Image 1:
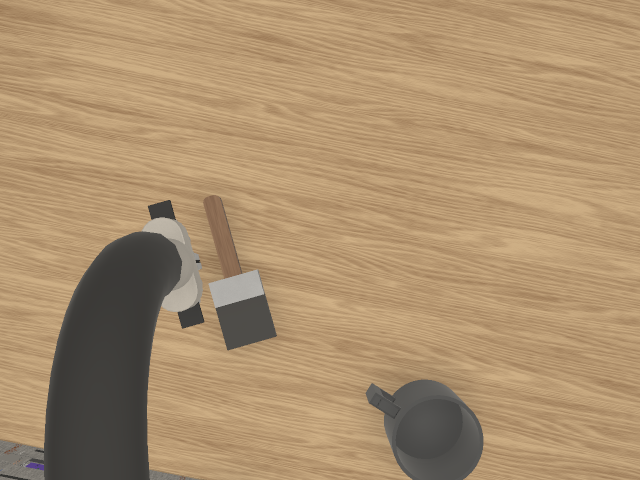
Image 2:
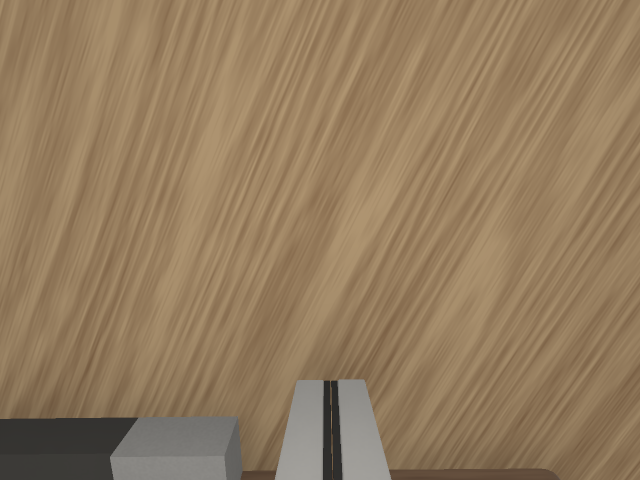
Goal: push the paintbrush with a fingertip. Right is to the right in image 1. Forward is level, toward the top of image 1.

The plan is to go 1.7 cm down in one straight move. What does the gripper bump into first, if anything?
The table
